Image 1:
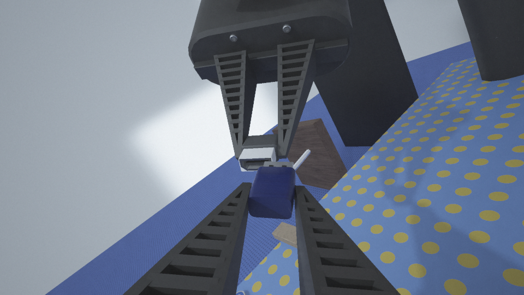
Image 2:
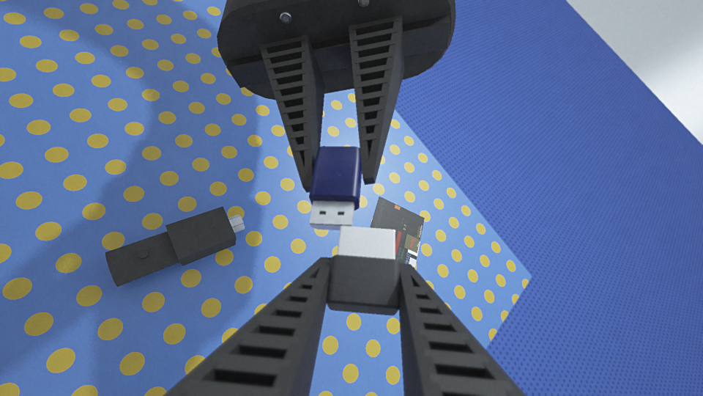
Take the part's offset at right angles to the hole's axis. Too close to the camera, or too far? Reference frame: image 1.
Too close.
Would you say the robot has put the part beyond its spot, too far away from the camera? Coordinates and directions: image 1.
No
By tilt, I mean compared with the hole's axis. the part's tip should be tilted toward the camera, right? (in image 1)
yes
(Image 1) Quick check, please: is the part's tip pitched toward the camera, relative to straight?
No
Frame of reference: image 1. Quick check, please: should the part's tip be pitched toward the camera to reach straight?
Yes
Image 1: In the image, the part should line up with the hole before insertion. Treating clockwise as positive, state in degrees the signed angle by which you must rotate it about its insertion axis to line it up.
-4.0°
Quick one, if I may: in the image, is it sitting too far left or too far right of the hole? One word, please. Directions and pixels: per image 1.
right
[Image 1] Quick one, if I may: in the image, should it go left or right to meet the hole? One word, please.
left
